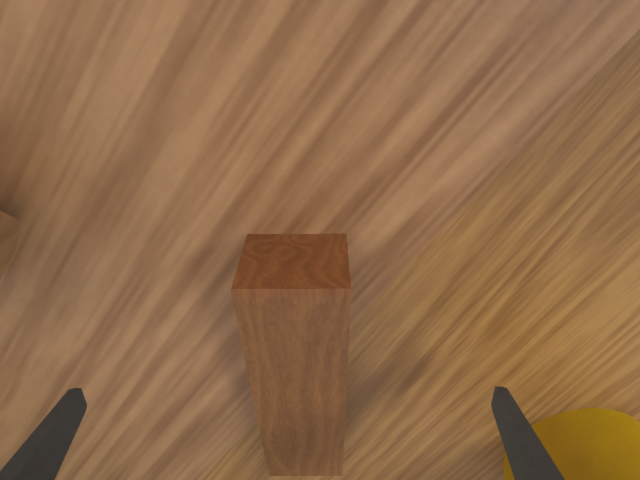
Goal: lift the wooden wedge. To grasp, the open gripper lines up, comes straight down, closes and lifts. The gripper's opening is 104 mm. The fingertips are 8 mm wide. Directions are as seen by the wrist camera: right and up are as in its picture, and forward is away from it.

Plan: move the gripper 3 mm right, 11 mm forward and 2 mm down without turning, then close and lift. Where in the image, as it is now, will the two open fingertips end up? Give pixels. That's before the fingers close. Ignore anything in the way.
(114, 389) and (487, 388)

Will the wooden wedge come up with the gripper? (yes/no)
yes

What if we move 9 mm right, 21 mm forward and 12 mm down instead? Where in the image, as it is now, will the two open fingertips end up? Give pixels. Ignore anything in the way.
(148, 413) and (497, 412)
